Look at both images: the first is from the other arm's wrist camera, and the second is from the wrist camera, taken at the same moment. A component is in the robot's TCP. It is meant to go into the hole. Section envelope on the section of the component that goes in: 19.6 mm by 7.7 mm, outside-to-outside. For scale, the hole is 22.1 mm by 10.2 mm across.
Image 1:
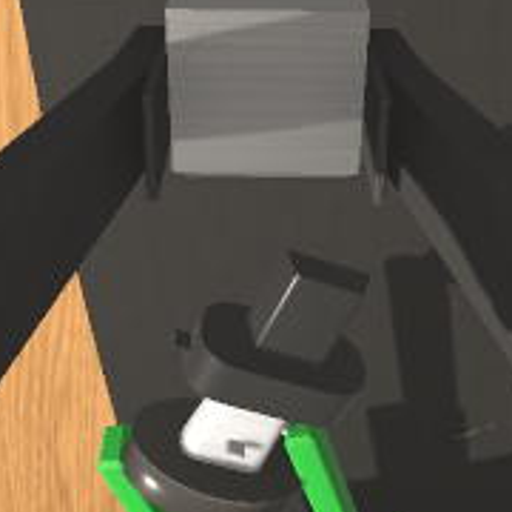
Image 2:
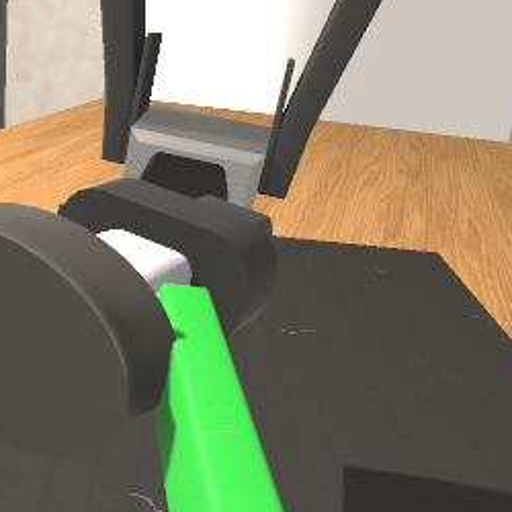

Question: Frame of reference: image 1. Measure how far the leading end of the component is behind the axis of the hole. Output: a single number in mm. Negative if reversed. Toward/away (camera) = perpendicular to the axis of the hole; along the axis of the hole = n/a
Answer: -0.7

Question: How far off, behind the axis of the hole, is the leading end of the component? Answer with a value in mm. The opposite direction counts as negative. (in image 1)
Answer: -0.7

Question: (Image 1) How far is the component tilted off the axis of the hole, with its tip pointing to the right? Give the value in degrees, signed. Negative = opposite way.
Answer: 22

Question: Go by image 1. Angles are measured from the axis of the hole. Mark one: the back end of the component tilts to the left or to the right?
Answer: left

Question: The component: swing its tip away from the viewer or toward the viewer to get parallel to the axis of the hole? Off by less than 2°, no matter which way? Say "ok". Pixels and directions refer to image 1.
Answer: ok

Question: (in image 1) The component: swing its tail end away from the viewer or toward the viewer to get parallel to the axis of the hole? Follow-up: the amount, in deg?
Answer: Away, 1°

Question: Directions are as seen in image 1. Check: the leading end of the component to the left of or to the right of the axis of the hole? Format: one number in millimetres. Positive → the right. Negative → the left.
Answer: 14.0

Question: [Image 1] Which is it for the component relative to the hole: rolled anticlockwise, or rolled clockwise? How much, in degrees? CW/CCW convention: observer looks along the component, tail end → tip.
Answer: 0°
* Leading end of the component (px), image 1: x=330, y=273
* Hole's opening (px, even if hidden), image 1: x=261, y=156
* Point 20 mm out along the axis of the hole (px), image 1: x=260, y=241
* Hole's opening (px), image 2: x=185, y=178
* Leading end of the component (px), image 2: x=235, y=222
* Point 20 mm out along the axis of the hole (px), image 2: x=172, y=203
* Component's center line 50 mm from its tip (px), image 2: x=93, y=288
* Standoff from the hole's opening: 27.1 mm
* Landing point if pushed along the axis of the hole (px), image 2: x=244, y=185
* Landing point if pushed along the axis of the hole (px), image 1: x=337, y=161
